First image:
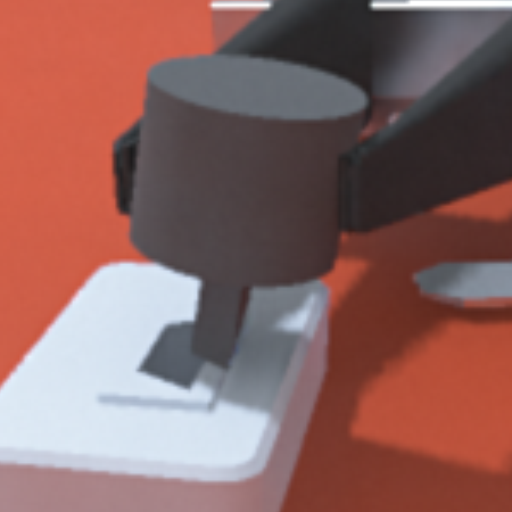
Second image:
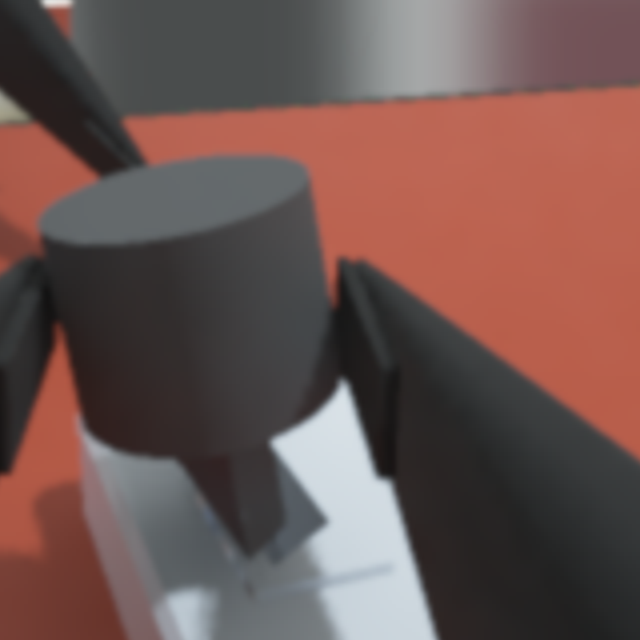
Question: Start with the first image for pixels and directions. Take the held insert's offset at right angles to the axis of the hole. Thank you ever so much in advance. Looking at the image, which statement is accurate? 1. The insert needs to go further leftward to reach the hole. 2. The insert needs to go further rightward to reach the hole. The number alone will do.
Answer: 1
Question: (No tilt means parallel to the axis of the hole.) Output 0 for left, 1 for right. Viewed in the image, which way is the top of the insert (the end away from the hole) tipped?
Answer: 1
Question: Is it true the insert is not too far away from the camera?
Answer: No
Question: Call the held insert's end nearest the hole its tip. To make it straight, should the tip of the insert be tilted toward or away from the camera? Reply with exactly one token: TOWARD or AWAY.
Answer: TOWARD
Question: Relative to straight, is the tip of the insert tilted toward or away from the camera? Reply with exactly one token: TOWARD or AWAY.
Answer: AWAY
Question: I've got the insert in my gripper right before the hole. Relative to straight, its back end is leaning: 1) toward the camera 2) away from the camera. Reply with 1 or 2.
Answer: 1
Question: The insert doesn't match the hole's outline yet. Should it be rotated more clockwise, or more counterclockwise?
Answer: It should be rotated more clockwise.
